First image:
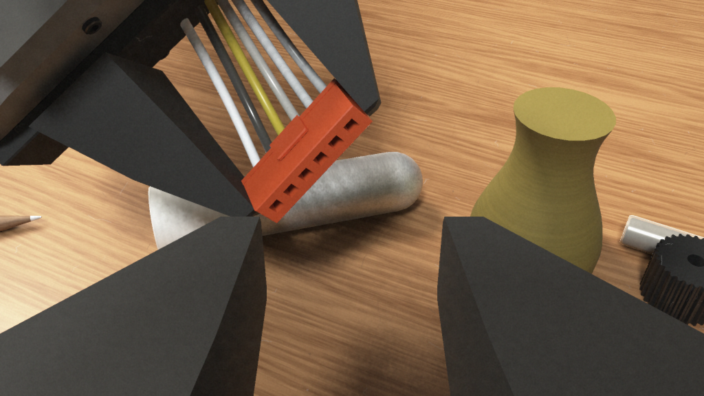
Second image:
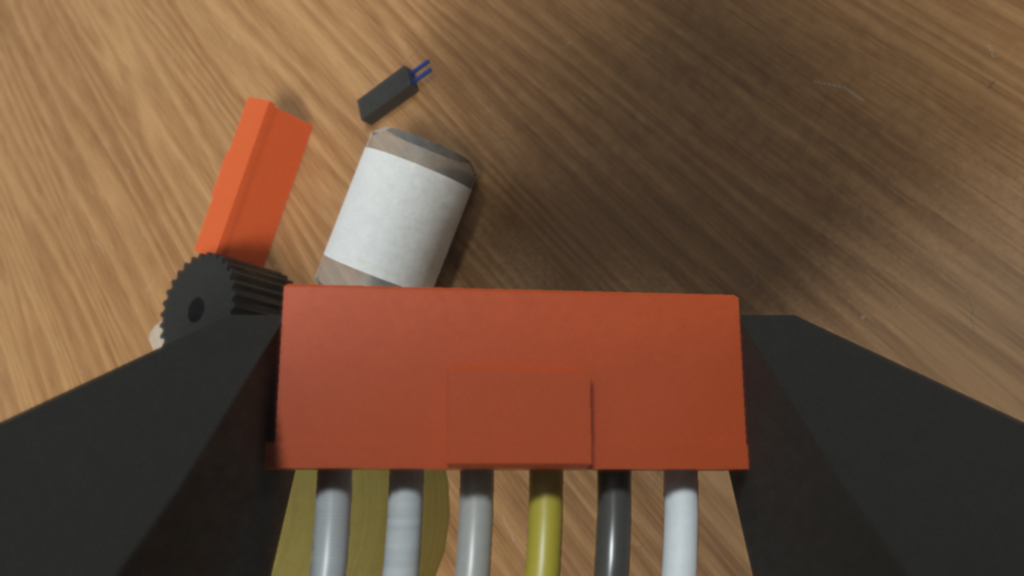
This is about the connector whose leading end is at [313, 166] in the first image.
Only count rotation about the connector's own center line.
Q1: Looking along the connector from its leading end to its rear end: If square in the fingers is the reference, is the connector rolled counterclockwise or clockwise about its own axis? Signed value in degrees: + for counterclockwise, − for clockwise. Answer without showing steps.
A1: 7
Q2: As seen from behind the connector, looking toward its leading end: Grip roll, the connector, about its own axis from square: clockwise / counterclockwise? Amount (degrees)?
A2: Clockwise, 7 degrees
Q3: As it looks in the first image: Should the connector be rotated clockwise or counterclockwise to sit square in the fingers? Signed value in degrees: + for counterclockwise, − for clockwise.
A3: -7
